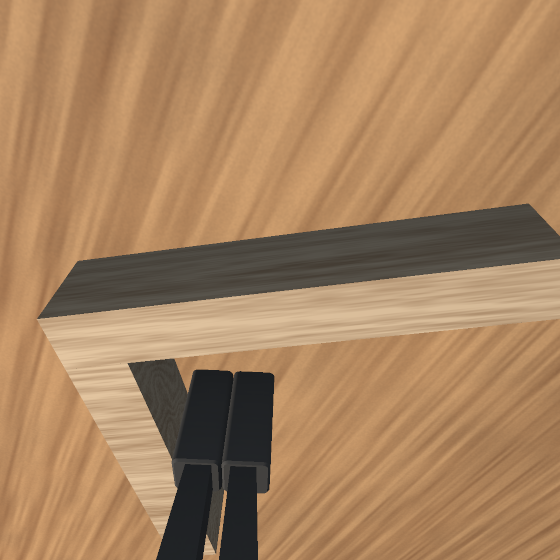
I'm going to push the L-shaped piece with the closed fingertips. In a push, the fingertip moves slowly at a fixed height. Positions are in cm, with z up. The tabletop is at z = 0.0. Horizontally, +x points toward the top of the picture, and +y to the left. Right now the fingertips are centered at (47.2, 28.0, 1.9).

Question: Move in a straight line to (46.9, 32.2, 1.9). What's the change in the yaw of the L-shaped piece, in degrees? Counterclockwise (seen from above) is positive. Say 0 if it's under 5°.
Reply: 0
